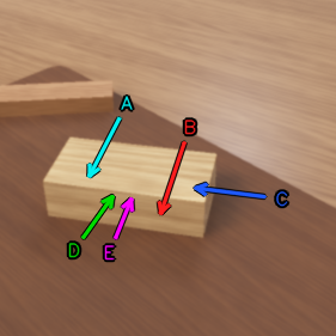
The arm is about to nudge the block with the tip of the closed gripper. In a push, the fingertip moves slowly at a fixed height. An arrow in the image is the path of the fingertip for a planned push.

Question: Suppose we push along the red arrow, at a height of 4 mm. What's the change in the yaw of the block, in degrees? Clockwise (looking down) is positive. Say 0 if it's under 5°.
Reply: 45
